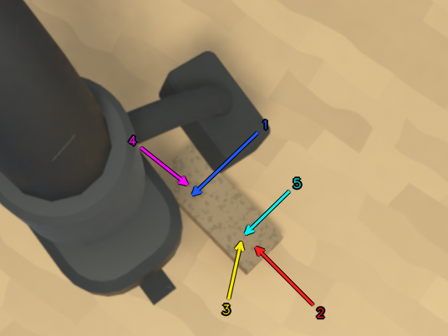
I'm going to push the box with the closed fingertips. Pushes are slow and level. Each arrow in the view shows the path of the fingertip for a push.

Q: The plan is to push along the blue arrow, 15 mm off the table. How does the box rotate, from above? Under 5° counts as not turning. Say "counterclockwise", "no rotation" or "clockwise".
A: counterclockwise
